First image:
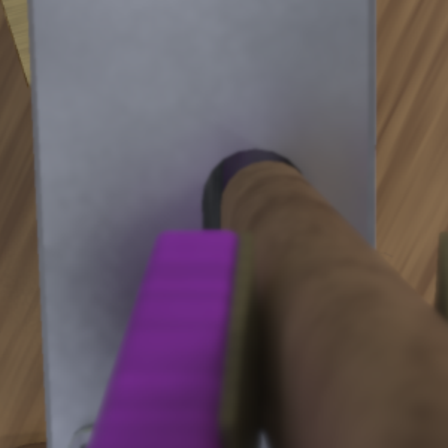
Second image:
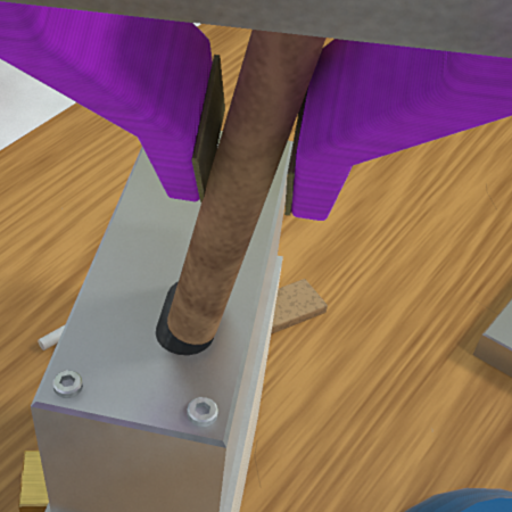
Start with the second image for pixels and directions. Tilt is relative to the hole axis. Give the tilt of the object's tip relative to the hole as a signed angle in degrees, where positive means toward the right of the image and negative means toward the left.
-10°
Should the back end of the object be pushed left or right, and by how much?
Left, 10°
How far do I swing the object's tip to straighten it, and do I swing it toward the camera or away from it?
2°, toward the camera
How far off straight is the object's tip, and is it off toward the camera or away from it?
2°, away from the camera
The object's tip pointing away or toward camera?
away
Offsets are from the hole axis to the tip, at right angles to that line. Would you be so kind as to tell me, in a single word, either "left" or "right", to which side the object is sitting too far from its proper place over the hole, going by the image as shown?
right
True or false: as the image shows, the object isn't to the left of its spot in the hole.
True
